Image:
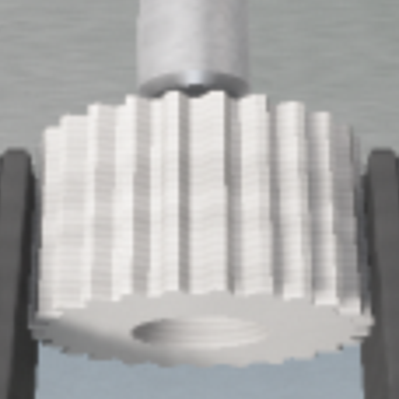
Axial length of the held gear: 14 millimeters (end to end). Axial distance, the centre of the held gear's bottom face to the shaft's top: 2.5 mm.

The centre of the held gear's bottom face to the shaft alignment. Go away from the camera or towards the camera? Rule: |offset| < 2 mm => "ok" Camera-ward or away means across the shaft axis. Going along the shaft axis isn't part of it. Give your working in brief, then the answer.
Leading end at (199, 151), shaft at (195, 103)
Gap along the axis ≈ 2.5 mm
Pushed straight on, it lands at (199, 121)
Its miss has a component of 18.1 px away from the camera
Scale that way ≈ 4.95 px/mm
Offset = 18.1 / 4.95 = 3.7 mm
Answer: Towards
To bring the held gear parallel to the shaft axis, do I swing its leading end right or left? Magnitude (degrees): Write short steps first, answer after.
Leading end at (199, 151)
10 mm back along its center line: (200, 280)
If it were straight, that would be at (201, 280)
The difference has a component of 1.1 px left
At about 13.46 px/mm, that's 1.1 / 13.46 = 0.1 mm
Its back end leans asin(0.1 / 10) = 1° that way, so its leading end points right
Answer: Left, 1°
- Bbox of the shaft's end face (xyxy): [149, 84, 240, 120]
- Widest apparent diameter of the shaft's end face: 92 px
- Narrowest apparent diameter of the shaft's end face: 36 px
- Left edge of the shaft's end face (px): (149, 103)
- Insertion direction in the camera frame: [-0.01, -0.85, 0.53]
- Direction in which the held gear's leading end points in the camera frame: [0.00, -0.86, 0.51]
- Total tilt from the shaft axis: 1°
